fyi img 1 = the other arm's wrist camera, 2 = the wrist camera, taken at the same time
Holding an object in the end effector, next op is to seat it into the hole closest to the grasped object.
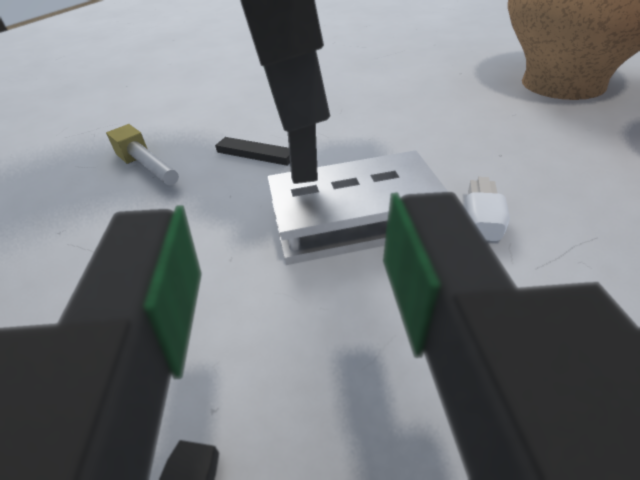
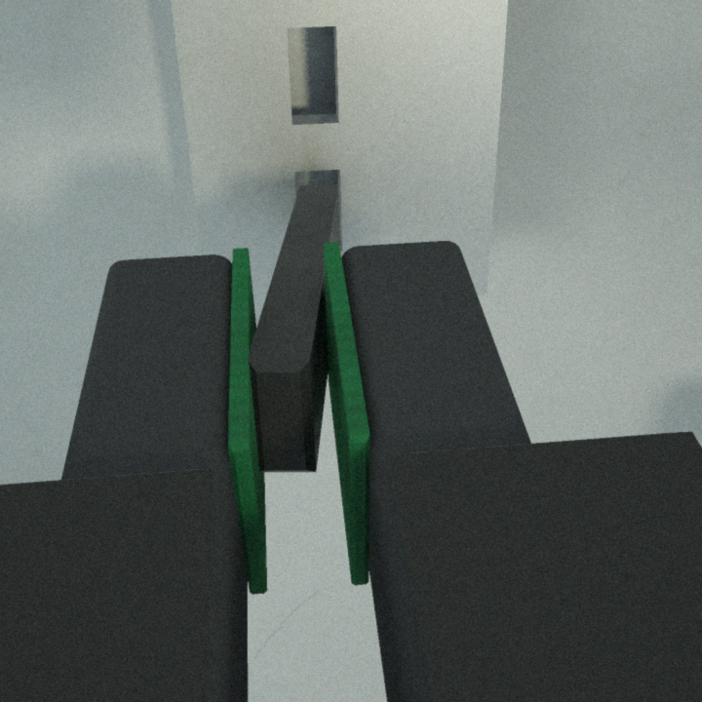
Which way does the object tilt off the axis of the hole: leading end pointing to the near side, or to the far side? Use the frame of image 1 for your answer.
Near side
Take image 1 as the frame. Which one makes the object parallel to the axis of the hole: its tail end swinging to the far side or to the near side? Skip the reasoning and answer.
Near side
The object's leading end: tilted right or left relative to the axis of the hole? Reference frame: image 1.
Left
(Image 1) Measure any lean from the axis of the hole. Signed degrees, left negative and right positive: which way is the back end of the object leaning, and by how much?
+2.6°
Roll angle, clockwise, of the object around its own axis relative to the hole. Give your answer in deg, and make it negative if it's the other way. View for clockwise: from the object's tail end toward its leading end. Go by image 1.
-0.2
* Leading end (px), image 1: (304,181)
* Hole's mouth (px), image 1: (304,190)
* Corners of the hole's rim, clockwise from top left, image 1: (290,189), (316,184), (319,192), (292,197)
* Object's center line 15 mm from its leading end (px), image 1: (302,149)
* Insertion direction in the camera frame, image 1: [0.07, 0.72, 0.69]
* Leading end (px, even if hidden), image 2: (321,222)
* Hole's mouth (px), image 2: (319,212)
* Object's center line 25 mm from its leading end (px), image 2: (307,294)
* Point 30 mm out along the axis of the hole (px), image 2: (335,308)
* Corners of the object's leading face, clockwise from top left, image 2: (306,189), (333,188), (335,255), (310,255)
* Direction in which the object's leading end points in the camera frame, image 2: [0.03, -0.46, 0.89]
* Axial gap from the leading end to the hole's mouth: 5.1 mm
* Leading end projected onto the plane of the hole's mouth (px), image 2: (319,209)
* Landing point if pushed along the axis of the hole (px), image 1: (305,190)
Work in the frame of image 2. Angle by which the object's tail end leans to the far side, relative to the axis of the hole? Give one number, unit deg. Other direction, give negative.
-4.3
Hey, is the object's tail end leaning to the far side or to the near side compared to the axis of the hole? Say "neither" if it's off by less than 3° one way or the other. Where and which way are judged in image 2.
Near side
